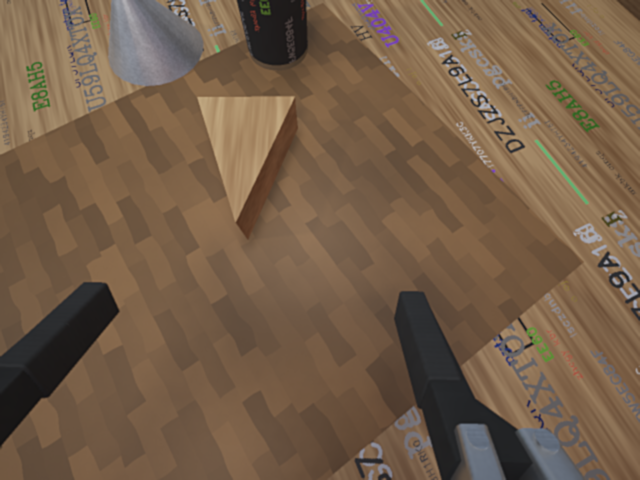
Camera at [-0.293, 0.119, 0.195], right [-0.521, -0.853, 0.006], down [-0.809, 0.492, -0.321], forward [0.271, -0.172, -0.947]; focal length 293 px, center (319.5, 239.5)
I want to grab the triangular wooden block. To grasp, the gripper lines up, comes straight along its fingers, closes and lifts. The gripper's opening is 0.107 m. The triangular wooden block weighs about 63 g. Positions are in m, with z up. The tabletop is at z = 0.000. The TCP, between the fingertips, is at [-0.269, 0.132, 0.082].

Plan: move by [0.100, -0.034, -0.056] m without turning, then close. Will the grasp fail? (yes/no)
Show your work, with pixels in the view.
Open fingertips: [169, 153] and [328, 158]
Their height above the table: 0.025 m
Way in: clear.
The fingers overlap it by 0.019 m from their tips.
Width at the pads: 0.039 m
Once gripped, the pads press on it about 20° from head-on.
Weight: about 63 g
Center of mass: [248, 149]
The pads can hold that.
Answer: no

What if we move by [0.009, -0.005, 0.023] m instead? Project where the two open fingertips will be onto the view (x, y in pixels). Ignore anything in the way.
[72, 254] and [410, 264]

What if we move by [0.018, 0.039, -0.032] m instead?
[65, 316] and [290, 323]
